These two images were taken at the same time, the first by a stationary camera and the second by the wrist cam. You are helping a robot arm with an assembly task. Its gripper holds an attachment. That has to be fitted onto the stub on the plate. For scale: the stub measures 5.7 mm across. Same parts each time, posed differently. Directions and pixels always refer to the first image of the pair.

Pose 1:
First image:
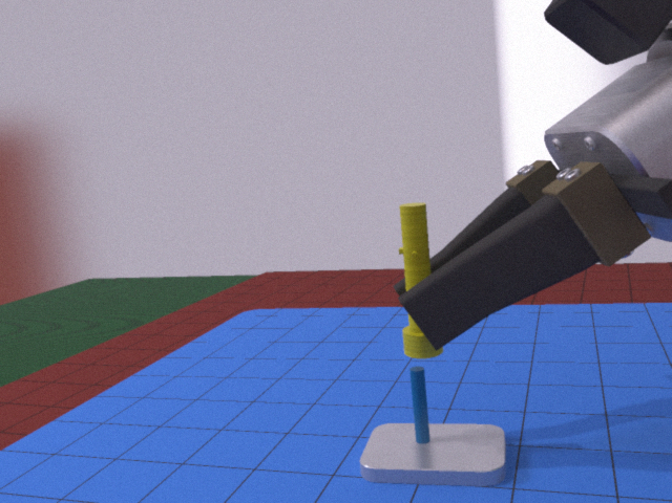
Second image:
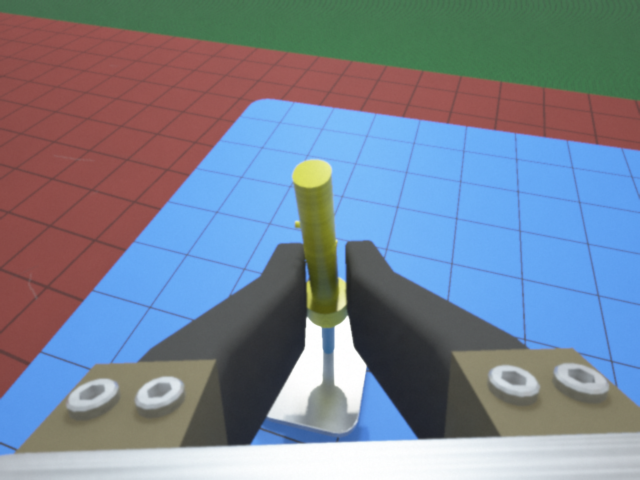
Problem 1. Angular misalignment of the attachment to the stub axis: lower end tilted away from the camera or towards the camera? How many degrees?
3° away
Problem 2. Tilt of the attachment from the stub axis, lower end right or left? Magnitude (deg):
0°
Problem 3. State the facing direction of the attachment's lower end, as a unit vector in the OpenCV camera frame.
[0.10, 0.97, 0.20]

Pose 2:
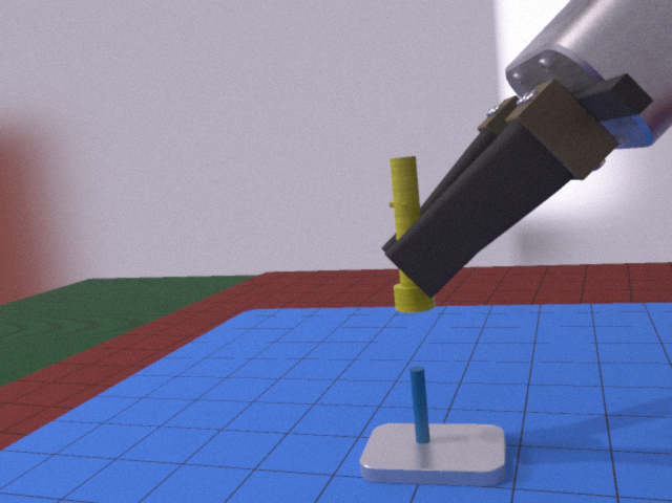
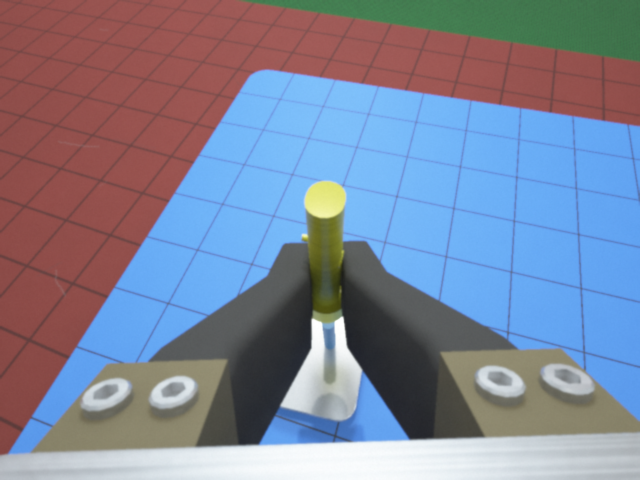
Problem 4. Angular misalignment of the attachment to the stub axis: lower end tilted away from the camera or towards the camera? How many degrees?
2° towards
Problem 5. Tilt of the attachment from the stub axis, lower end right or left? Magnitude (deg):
0°
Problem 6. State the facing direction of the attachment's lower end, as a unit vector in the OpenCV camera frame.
[0.10, 0.99, 0.12]

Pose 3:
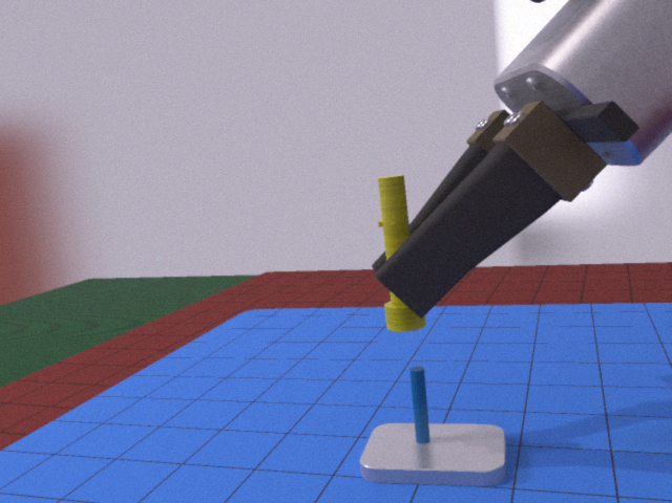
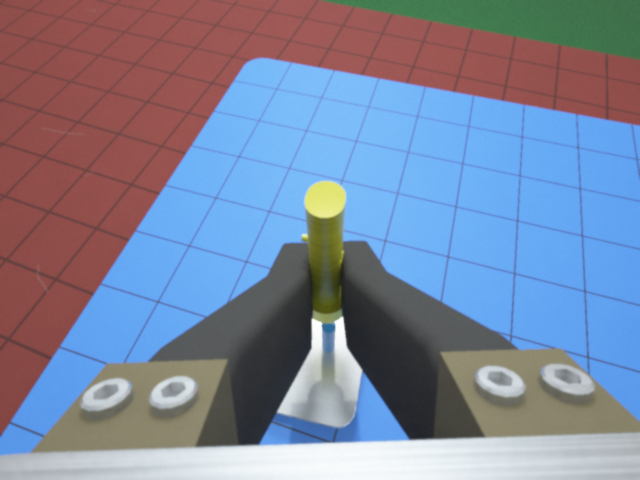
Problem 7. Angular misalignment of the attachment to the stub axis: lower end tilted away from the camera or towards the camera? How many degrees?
0°
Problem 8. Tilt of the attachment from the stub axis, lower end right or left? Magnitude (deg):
1° right
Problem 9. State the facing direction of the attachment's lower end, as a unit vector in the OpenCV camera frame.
[0.12, 0.98, 0.15]

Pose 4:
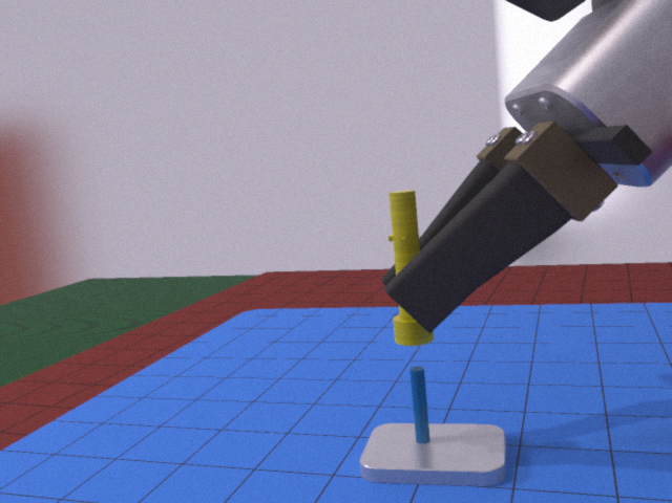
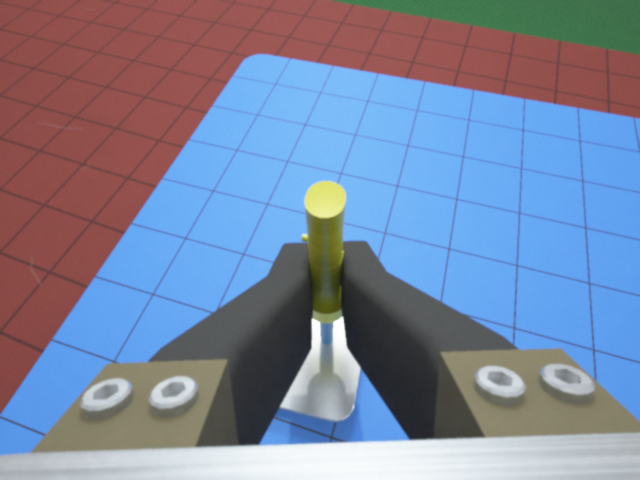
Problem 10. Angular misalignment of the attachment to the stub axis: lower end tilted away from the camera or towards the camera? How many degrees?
0°
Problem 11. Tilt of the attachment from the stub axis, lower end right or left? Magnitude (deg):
0°
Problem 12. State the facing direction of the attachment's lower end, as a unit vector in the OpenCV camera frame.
[0.10, 0.98, 0.15]

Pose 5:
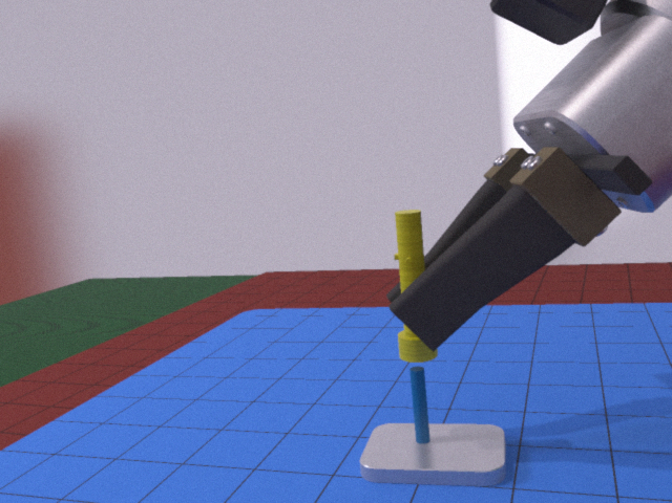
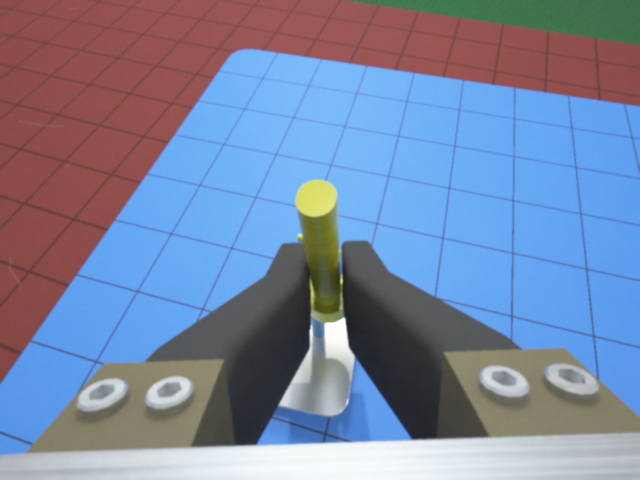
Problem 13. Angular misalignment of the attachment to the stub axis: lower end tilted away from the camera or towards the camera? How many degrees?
3° away
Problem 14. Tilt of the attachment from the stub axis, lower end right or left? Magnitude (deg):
0°
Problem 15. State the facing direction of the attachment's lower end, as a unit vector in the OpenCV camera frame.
[0.10, 0.98, 0.20]
